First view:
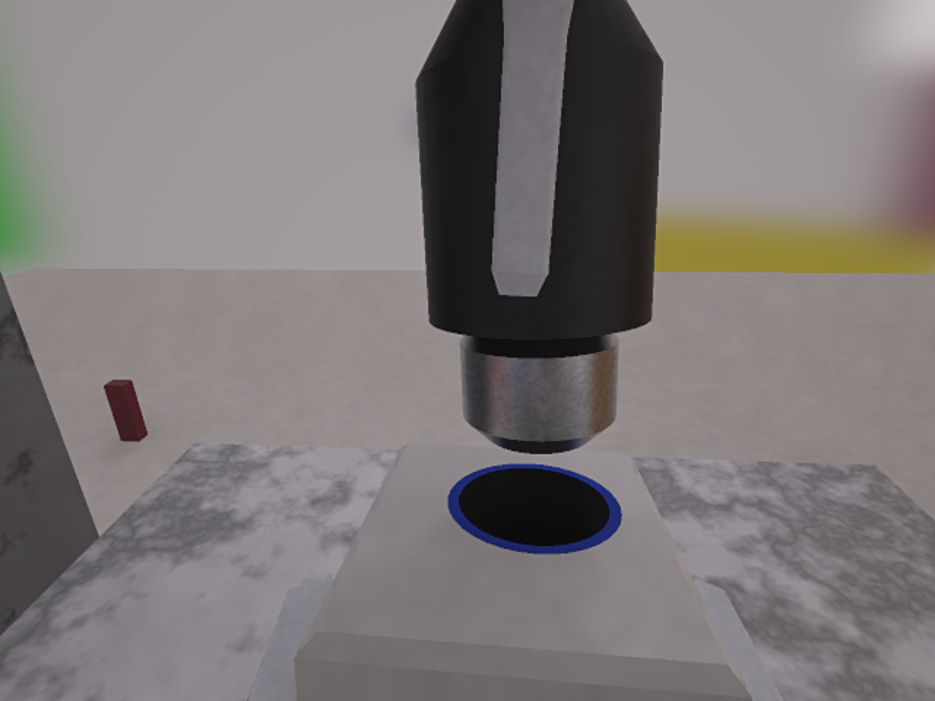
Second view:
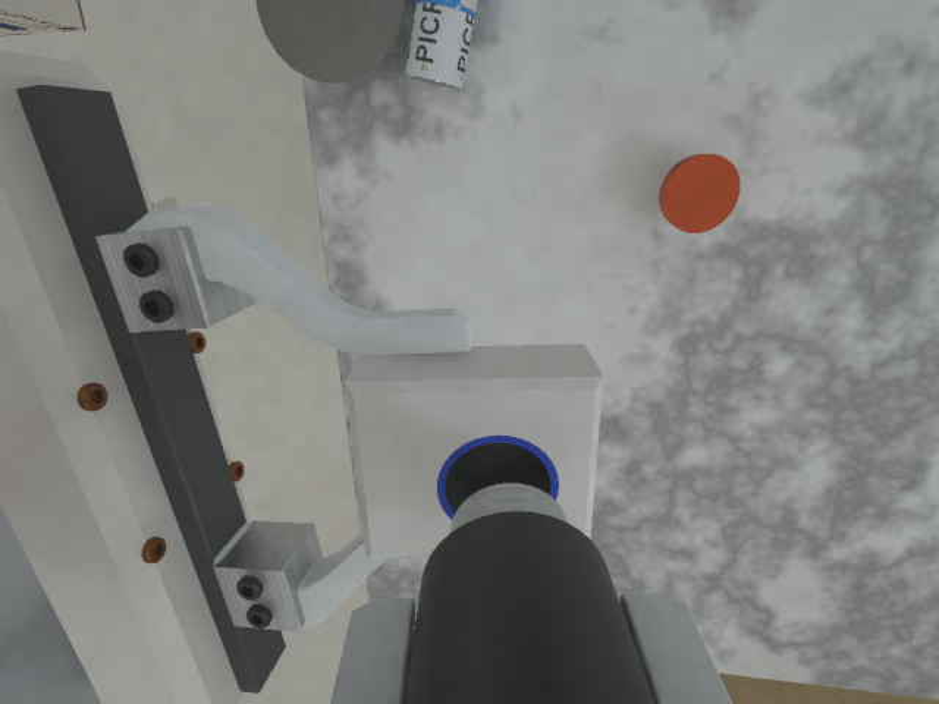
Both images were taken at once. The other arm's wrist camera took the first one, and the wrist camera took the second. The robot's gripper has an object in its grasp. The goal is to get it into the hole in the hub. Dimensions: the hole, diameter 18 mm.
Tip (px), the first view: (538, 431)
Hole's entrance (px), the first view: (533, 501)
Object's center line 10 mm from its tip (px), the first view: (537, 350)
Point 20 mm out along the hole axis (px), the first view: (541, 339)
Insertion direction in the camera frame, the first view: [-0.02, 0.97, 0.24]
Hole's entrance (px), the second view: (497, 488)
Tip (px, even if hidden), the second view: (508, 523)
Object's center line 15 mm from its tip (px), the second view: (515, 597)
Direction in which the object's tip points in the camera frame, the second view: [0.01, -0.32, 0.95]
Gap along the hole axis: 8.6 mm
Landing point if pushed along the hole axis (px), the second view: (504, 489)
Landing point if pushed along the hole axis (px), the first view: (534, 497)

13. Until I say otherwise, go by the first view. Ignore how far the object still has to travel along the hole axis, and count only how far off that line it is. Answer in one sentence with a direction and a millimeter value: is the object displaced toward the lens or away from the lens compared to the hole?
It is displaced 1.2 mm away from the lens.

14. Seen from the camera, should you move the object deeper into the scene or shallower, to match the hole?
Shallower

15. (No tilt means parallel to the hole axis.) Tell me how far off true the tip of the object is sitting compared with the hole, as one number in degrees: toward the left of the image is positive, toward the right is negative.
-3°

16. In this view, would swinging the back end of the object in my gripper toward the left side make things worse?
Yes

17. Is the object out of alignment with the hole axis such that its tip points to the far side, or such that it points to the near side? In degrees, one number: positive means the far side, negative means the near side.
1

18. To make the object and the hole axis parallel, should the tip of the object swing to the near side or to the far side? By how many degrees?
Near side, 1 degree

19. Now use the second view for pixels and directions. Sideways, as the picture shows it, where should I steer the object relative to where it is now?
Further left

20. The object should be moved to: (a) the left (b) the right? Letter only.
a
